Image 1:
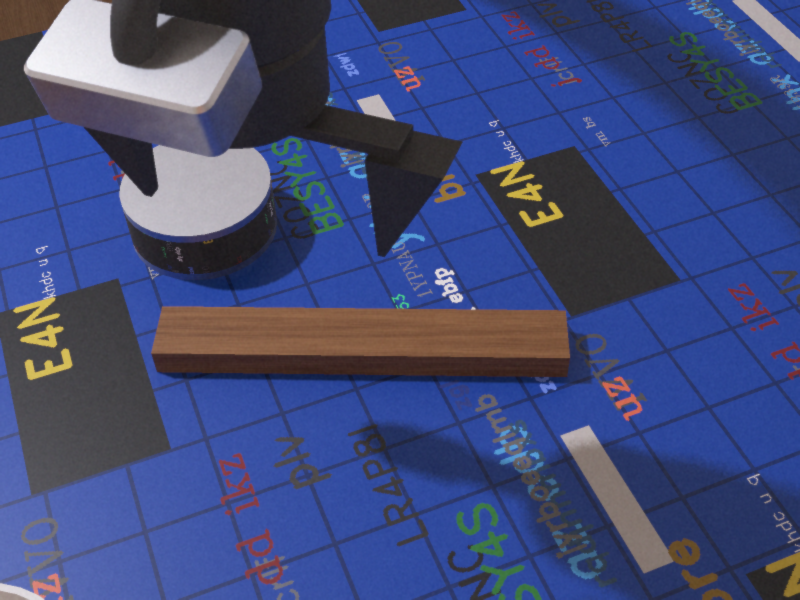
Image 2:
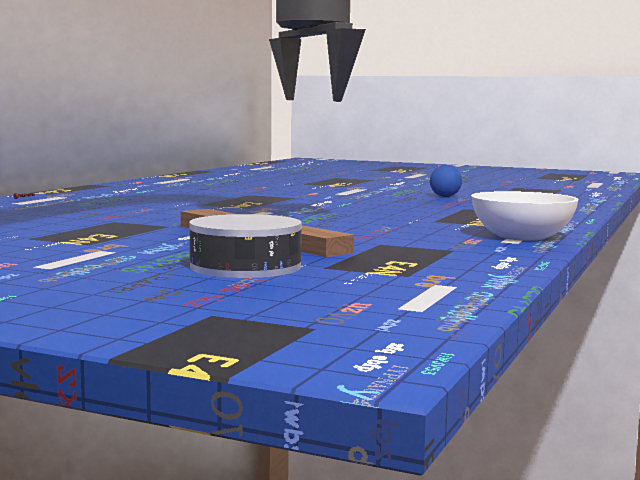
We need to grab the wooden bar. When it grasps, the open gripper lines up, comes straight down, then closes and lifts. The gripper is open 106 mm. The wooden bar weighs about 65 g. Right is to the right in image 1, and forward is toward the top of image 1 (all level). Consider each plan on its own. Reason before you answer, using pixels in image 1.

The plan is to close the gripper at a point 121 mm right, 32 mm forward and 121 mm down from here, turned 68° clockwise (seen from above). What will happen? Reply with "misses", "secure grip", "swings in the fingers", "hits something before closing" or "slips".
Open fingertips: [516, 267] and [537, 423]
Their height above the table: 5 mm
Way in: clear.
The fingers overlap it by 11 mm from their tips.
Width at the pads: 32 mm
Once gripped, the pads press on it head-on.
Weight: about 65 g
Center of mass: [361, 341], 86 mm horizontally from the middle of where it's gripped
The pads can hold that.
Answer: secure grip

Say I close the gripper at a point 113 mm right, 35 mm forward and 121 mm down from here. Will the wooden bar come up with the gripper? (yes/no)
Open fingertips: [416, 310] and [609, 362]
Their height above the table: 5 mm
Way in: clear.
The fingers overlap it by 10 mm from their tips.
They meet a corner or a slope.
That's too steep for friction to hold.
Answer: no
